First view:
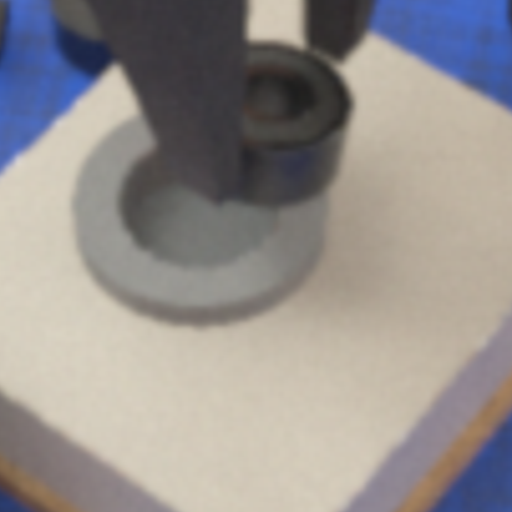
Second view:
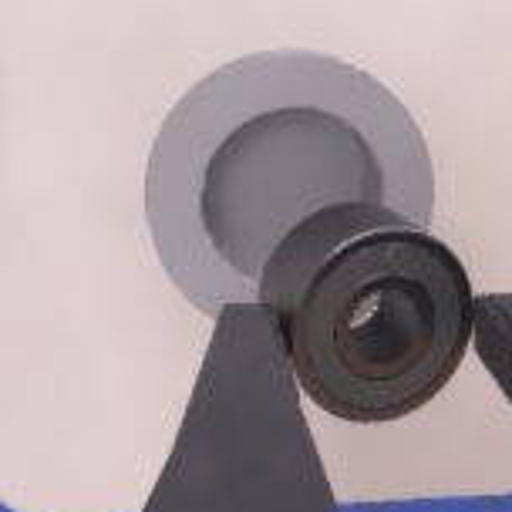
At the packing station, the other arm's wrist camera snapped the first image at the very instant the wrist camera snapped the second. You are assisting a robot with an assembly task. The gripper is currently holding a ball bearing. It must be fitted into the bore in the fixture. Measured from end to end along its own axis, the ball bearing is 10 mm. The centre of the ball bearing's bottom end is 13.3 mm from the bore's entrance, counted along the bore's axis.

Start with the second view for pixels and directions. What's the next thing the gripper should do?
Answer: Tilt the ball bearing's rear end 11.4° left, pivoting on its leading end. Move the ball bearing 3.9 mm left and 7.8 mm up in the image. Then guide it straight in.
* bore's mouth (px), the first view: (200, 199)
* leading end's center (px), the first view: (260, 149)
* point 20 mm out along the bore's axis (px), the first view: (196, 110)
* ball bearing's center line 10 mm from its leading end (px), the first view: (270, 95)
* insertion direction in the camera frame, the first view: [0.02, 0.49, 0.87]
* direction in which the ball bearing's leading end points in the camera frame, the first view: [-0.11, 0.61, 0.78]
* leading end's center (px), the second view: (346, 294)
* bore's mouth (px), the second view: (293, 199)
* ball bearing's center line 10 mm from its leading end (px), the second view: (384, 325)
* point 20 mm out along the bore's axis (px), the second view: (326, 248)
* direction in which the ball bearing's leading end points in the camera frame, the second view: [-0.34, -0.14, 0.93]
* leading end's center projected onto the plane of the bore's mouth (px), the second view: (323, 258)
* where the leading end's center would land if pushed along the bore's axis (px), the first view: (260, 207)
